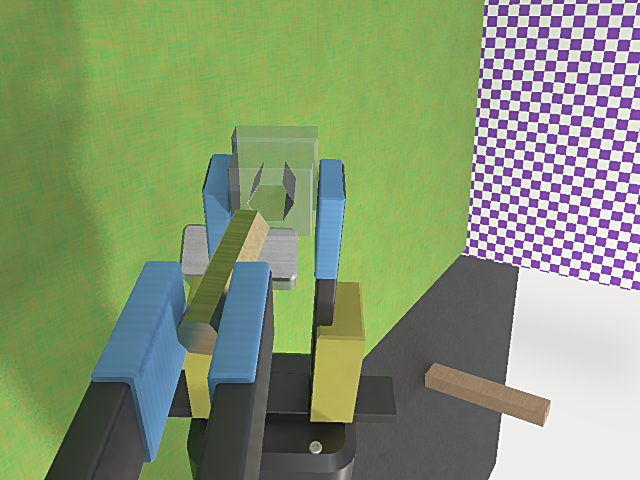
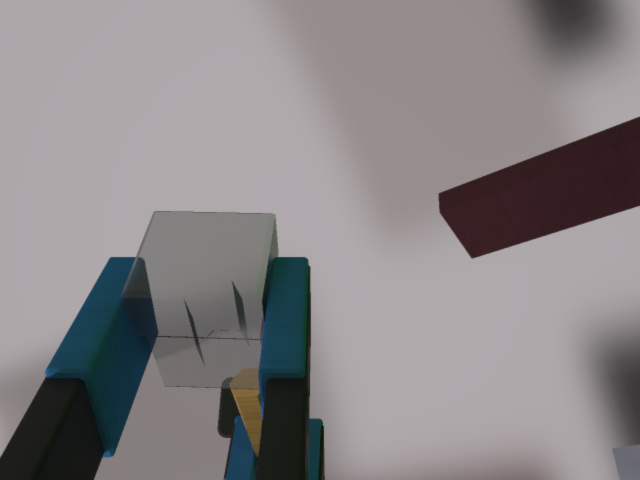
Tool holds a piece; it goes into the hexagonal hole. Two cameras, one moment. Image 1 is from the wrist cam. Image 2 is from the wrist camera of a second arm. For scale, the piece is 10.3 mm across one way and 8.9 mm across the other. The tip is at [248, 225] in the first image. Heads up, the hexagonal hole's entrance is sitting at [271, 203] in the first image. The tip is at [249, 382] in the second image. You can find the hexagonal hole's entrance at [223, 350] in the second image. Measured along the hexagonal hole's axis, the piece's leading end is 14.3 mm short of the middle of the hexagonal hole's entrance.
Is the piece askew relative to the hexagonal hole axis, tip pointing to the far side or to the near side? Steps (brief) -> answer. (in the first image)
Tip at [248, 225]
30 mm back along its center line: [209, 313]
If it were straight, that would be at [232, 296]
The difference has a component of 22.7 px to the far side
At about 4.13 px/mm, that's 22.7 / 4.13 = 5.5 mm
Its back end leans asin(5.5 / 30) = 11° that way, so its tip points to the near side
Answer: Near side
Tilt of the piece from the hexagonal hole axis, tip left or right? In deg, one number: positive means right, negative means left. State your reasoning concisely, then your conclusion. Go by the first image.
Tip at [248, 225]
30 mm back along its center line: [209, 313]
If it were straight, that would be at [232, 296]
The difference has a component of 19.7 px left
At about 5.14 px/mm, that's 19.7 / 5.14 = 3.8 mm
Its back end leans asin(3.8 / 30) = 7° that way, so its tip points right
Answer: +7
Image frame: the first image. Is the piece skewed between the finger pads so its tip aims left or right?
Right
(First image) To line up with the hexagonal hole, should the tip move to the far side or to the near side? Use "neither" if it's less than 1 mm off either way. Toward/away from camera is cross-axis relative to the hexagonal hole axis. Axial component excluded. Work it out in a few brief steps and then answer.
Tip at [248, 225], hexagonal hole at [271, 203]
Gap along the axis ≈ 14.3 mm
Pushed straight in, it lands at [254, 199]
Its miss has a component of 0.9 px to the near side
Scale that way ≈ 3.44 px/mm
Offset = 0.9 / 3.44 = 0.3 mm
Answer: neither
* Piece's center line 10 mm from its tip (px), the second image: [258, 409]
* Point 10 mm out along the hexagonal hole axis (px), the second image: [229, 375]
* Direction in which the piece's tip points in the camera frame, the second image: [-0.17, -0.82, -0.55]
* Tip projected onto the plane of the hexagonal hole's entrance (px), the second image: [243, 346]
